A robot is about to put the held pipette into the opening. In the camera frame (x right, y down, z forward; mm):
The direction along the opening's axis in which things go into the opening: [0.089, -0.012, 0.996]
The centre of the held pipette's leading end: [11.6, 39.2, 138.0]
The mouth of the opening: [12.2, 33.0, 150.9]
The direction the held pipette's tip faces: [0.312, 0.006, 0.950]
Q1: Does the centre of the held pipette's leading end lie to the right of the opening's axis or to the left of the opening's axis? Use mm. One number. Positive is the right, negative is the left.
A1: 1
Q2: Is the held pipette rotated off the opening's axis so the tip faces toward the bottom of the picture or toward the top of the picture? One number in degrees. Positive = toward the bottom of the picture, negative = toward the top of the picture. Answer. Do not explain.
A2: 1
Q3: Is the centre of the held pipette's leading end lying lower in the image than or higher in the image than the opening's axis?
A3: Lower
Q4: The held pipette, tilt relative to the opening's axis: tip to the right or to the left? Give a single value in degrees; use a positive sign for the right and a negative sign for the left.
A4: 13
